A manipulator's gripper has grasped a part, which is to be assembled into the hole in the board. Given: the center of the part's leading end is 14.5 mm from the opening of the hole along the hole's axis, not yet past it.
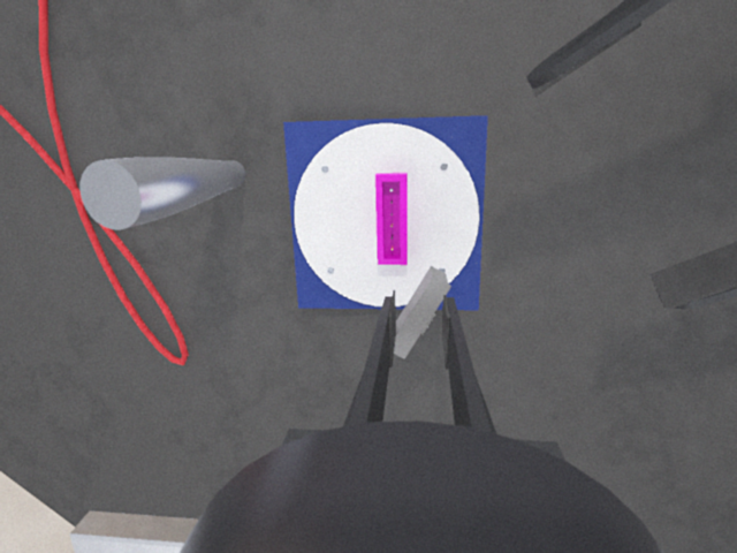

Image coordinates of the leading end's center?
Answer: (417, 302)
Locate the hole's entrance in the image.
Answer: (391, 221)
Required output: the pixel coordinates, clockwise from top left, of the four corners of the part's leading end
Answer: (430, 265), (446, 273), (405, 337), (390, 329)
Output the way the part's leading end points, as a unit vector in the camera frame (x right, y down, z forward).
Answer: [0.10, -0.29, 0.95]
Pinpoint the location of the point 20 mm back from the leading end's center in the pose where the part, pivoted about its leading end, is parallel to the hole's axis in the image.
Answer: (418, 319)
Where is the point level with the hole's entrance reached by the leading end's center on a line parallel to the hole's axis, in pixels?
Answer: (417, 292)
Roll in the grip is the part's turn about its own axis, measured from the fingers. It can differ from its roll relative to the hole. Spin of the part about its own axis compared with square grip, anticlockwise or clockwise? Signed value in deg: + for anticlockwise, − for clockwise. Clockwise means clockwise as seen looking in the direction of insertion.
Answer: -30
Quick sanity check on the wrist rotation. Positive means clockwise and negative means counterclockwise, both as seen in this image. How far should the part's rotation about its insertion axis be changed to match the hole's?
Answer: -30°
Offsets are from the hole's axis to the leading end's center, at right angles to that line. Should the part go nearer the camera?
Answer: Yes
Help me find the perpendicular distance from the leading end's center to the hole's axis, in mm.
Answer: 39.7 mm
